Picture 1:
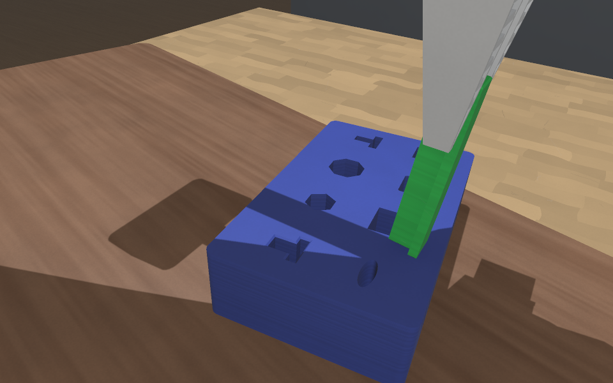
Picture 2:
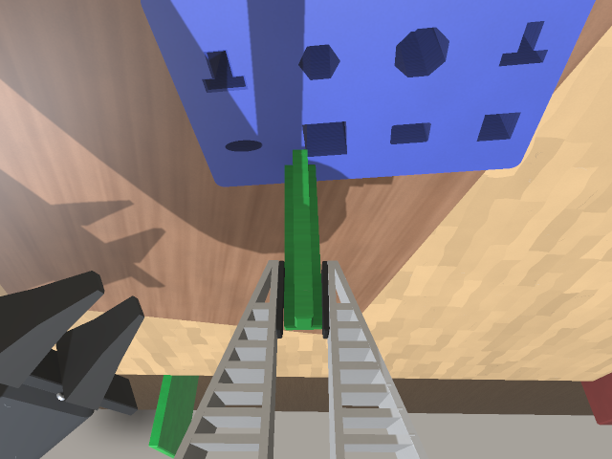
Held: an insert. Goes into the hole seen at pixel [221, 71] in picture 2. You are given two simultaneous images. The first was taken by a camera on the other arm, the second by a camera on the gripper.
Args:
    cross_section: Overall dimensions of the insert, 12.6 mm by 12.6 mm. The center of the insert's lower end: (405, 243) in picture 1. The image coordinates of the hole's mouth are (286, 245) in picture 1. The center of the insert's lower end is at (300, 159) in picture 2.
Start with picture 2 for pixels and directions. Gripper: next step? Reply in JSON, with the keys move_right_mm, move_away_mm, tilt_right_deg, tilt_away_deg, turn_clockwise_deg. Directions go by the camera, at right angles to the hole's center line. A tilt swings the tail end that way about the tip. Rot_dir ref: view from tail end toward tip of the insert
{"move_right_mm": -30.9, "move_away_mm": -32.7, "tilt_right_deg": -3, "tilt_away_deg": -5, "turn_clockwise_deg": -6}
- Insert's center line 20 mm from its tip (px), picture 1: (421, 201)
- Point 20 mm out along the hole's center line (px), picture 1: (288, 201)
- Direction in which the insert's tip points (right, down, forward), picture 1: [-0.15, 0.80, 0.58]
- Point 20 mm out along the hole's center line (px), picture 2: (212, 110)
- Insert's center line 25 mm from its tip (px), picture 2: (301, 211)
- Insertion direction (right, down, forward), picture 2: [0.01, -0.81, 0.59]
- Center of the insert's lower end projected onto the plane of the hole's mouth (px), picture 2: (300, 157)
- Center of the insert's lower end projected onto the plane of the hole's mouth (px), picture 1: (405, 245)
